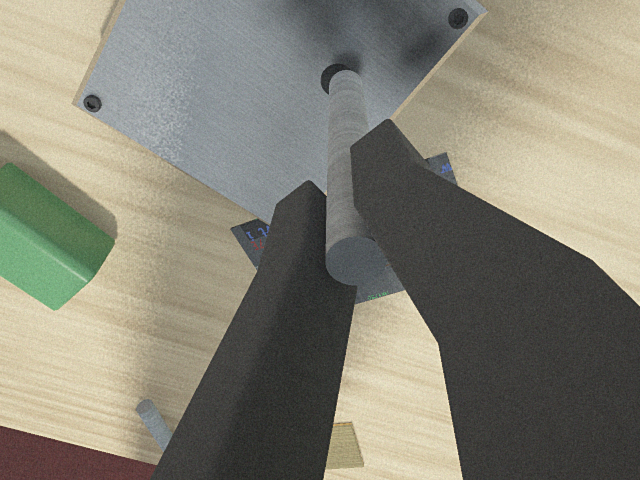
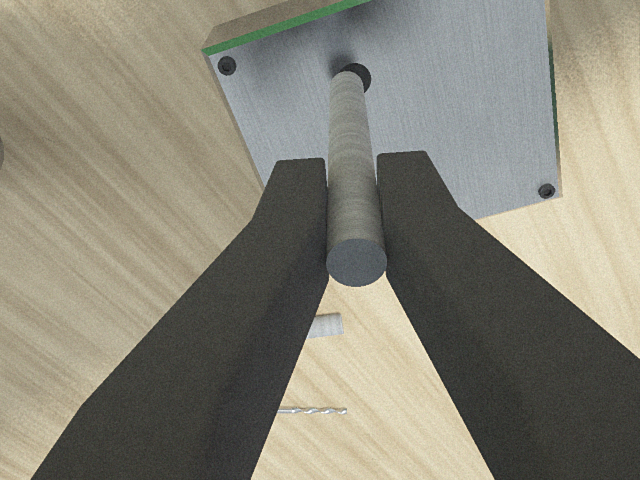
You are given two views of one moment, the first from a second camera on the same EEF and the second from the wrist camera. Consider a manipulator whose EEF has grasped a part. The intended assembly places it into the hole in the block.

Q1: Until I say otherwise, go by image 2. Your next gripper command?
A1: Swing the part's rear end 3° to the right, pivoting on its tip. Move the part 2 mm to the right and 1 mm away from the viewer. Then slide it straight in.
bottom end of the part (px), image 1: (345,87)
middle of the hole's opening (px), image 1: (337,80)
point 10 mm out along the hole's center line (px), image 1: (336,94)
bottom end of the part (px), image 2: (346,88)
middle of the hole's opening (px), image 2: (354,80)
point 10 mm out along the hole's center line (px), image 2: (357,92)
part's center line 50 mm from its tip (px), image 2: (351,180)
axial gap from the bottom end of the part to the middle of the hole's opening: 8 mm
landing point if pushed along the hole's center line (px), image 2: (344,78)
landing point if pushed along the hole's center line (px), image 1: (346,76)
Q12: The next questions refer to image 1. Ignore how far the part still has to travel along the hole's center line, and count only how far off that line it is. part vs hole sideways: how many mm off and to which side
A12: 2 mm, right
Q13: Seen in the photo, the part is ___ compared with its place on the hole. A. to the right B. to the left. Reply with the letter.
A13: A
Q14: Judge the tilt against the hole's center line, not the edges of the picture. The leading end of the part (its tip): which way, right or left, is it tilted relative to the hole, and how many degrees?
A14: Left, 2°
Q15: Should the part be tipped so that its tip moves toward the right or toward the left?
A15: Its tip should move toward the right.
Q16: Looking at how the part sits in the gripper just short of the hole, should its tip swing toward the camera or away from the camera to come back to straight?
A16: Its tip should swing 2° toward the camera.
